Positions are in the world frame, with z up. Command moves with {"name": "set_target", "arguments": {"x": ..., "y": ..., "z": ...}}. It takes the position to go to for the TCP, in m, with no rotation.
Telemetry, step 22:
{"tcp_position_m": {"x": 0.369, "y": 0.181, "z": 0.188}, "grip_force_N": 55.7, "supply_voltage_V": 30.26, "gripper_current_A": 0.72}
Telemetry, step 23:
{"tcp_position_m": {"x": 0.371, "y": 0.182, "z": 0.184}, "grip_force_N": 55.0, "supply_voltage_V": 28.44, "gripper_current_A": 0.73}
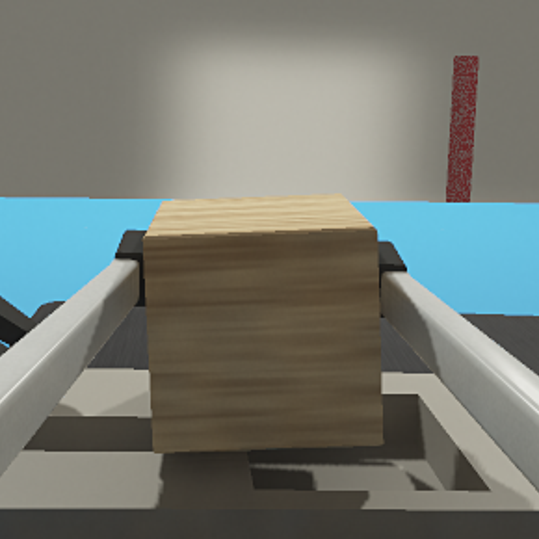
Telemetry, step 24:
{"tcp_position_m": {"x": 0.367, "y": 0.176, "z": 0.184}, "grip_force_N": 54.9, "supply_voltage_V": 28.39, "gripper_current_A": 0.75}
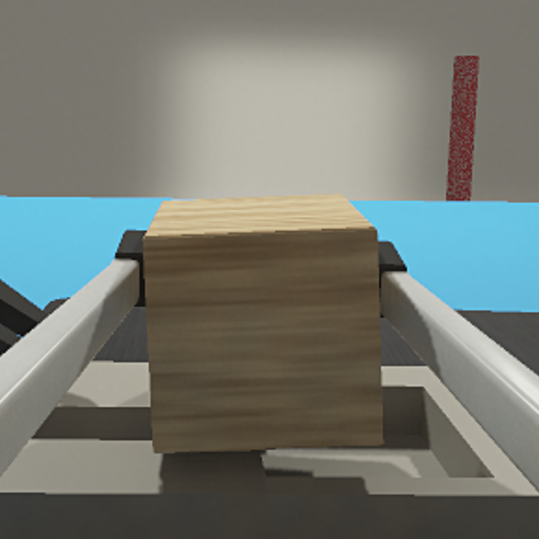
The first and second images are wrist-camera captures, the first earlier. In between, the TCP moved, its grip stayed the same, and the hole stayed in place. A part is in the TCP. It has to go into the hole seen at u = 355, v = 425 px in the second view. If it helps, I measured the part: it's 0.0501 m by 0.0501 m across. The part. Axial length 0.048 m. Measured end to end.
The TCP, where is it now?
{"x": 0.367, "y": 0.176, "z": 0.184}

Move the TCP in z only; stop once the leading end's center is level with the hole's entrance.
{"name": "set_target", "arguments": {"x": 0.367, "y": 0.176, "z": 0.179}}

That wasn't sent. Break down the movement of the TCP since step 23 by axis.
{"x": -0.004, "y": -0.006, "z": 0.000}
